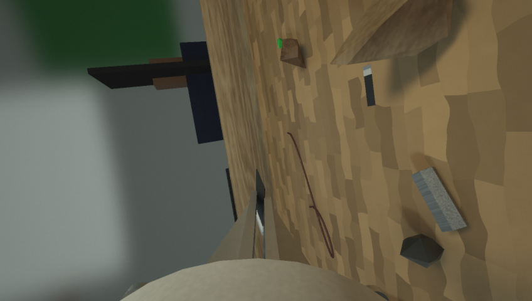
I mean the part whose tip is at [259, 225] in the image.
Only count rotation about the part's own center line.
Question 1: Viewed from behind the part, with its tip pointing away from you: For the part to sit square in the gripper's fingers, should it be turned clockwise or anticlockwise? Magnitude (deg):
clockwise, 19°

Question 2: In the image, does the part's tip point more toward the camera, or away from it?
away
